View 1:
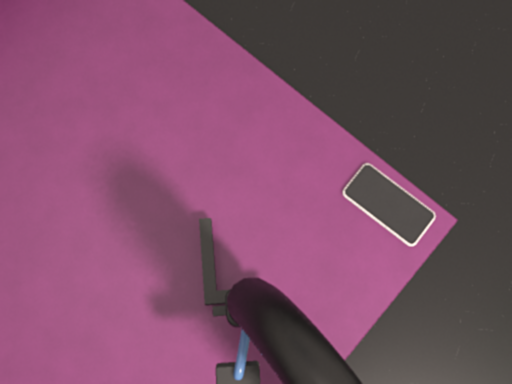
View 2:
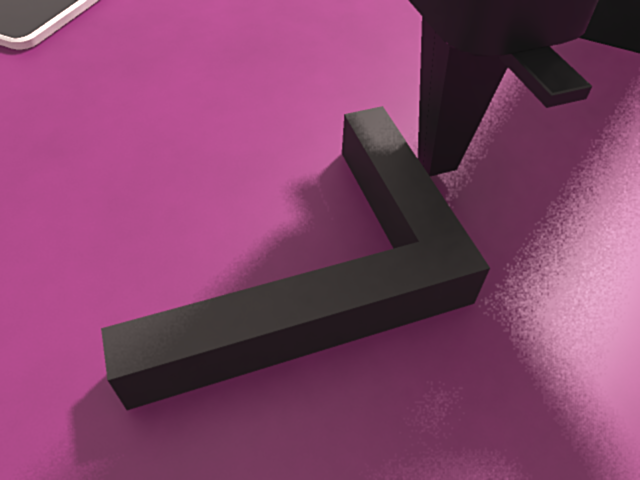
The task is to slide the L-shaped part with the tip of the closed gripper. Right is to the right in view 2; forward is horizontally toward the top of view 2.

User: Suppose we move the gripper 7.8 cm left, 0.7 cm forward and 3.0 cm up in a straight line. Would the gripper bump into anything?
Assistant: Yes.
